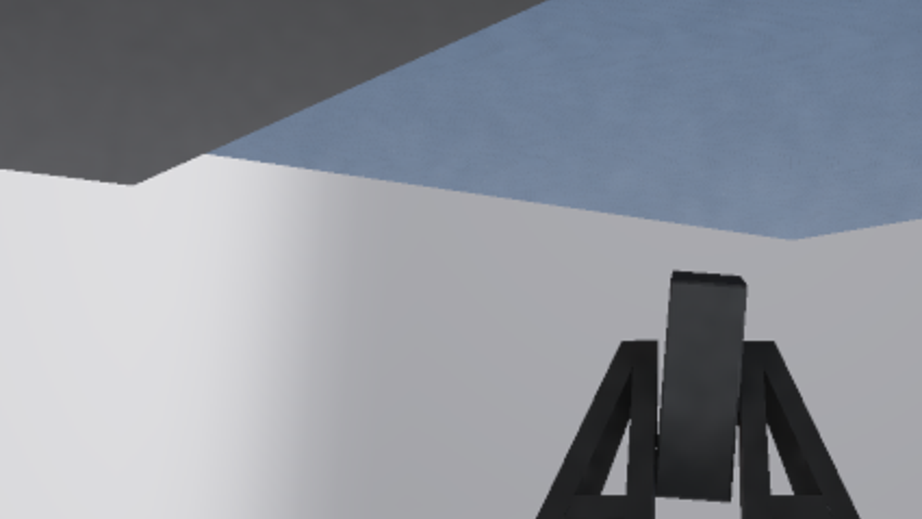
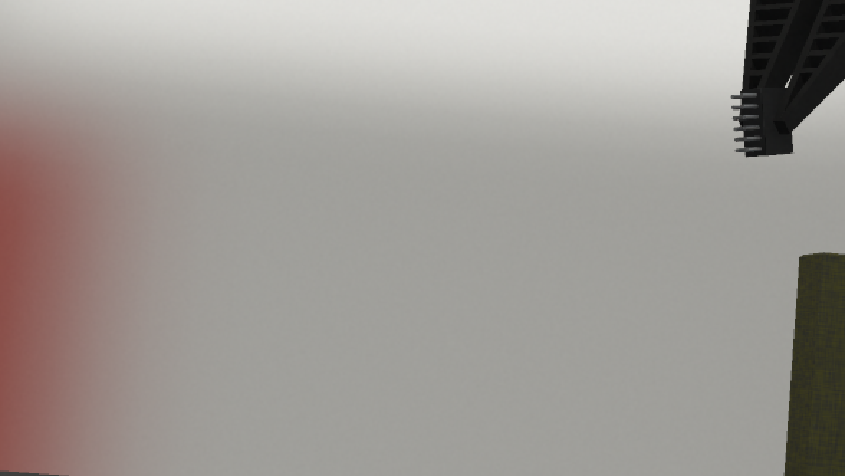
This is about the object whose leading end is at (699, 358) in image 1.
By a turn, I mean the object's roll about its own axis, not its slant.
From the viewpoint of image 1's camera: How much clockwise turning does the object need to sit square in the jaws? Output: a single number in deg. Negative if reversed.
-4
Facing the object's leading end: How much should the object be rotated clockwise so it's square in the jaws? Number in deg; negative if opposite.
4
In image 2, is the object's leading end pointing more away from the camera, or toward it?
toward
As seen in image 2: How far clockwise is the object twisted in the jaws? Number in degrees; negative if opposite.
-4
